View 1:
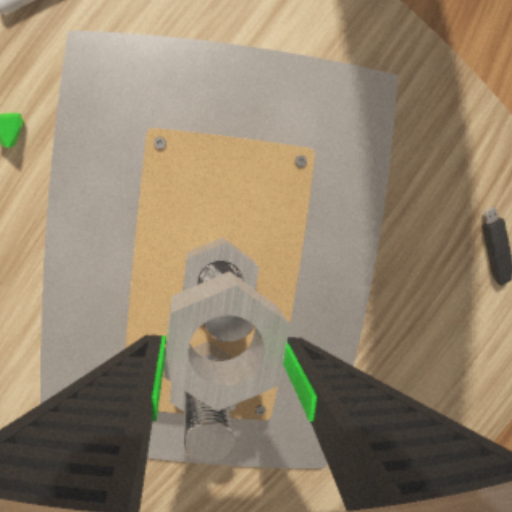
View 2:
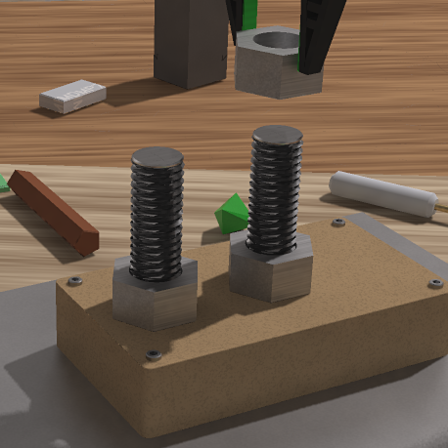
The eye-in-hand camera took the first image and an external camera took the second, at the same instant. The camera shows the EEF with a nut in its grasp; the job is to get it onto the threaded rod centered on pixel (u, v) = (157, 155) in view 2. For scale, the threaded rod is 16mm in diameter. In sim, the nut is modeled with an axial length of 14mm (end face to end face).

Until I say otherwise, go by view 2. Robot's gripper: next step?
Move the nut 34.5 mm left and 25.4 mm toward the camera. Then guide it straight on.
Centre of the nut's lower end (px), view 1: (221, 330)
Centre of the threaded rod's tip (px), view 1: (209, 443)
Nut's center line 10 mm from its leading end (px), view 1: (225, 345)
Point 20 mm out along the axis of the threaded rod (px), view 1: (212, 484)
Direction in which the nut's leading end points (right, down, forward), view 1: [-0.01, -0.15, 0.99]
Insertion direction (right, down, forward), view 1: [0.01, -0.15, 0.99]
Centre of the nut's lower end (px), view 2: (276, 83)
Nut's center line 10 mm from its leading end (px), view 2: (279, 51)
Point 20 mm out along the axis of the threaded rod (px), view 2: (159, 90)
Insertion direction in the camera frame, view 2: [0.00, 0.89, 0.45]
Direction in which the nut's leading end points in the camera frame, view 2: [-0.01, 0.88, 0.47]
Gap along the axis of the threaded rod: 14.6 mm
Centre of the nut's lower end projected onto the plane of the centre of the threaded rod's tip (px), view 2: (274, 128)
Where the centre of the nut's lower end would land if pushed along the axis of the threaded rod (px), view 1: (217, 312)
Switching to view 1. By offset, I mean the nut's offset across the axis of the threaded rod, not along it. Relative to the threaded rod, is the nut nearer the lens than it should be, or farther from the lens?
Nearer
